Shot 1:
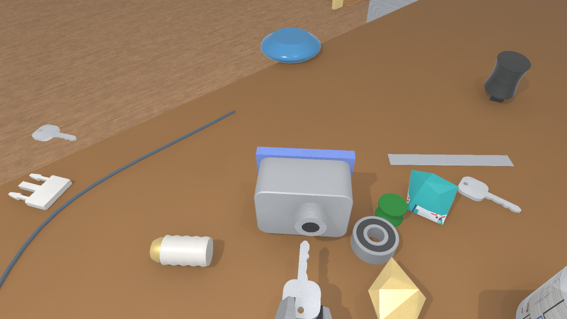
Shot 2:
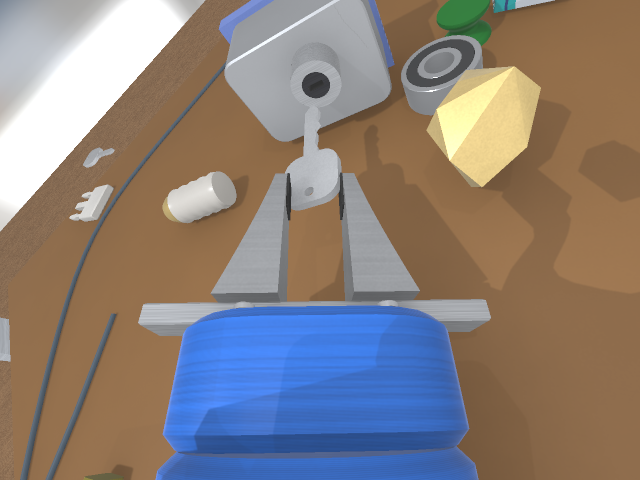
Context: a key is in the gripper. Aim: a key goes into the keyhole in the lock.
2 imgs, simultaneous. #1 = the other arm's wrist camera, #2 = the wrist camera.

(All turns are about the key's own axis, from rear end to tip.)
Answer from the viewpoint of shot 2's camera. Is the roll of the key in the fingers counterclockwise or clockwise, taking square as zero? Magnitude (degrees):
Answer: 28° counterclockwise
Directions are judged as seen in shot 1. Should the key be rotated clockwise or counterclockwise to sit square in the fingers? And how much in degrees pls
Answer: 28° clockwise
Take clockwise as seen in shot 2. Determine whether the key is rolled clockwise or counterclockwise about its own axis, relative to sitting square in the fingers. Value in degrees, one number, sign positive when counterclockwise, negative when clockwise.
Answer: 28
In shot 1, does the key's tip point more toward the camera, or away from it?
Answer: Away
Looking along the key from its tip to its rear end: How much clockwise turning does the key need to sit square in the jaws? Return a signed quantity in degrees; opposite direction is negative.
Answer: -28
